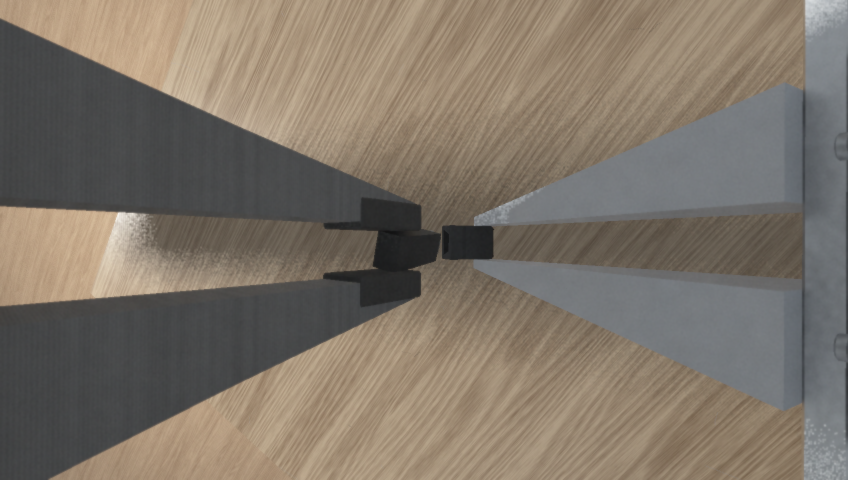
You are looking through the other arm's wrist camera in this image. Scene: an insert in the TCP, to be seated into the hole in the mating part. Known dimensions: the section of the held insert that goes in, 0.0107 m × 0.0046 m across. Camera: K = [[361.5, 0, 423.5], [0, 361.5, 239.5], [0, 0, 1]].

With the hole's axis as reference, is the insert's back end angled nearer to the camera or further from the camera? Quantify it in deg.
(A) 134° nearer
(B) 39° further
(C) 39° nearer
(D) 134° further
C
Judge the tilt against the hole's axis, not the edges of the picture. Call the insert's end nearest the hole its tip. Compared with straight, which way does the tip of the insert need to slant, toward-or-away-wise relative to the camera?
Toward the camera
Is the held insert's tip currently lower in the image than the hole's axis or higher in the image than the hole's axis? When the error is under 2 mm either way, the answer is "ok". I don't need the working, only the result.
ok
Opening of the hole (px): (445, 242)
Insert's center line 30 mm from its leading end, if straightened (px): (363, 243)
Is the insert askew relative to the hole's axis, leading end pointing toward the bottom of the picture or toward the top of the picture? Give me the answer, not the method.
Up
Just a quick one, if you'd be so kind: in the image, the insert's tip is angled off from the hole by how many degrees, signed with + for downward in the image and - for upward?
-4°
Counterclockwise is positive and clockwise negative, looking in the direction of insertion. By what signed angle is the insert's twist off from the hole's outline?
-15°
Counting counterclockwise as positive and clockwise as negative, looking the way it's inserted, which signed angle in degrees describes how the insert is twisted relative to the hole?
-15°
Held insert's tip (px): (435, 244)
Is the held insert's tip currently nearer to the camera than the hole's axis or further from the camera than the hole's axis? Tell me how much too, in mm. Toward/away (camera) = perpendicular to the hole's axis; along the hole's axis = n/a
Nearer, 13.3 mm
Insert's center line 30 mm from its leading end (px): (396, 250)
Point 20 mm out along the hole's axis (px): (405, 242)
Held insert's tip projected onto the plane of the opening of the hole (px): (460, 244)
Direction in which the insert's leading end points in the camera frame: [0.46, -0.06, 0.89]
